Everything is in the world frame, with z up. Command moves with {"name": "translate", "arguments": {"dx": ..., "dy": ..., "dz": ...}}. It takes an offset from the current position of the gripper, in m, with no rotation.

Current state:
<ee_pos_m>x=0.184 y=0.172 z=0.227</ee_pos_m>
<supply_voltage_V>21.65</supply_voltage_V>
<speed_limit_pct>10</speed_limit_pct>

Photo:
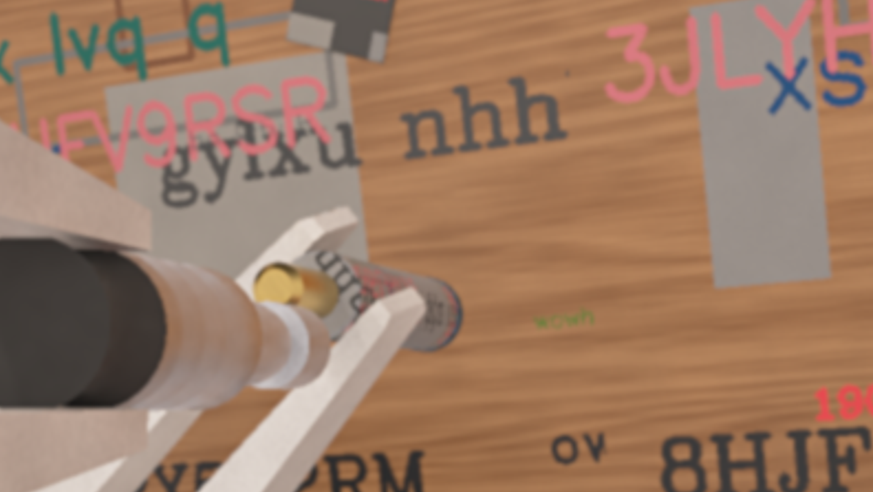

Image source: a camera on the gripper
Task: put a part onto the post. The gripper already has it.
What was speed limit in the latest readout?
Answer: 10%

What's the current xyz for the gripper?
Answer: x=0.184 y=0.172 z=0.227
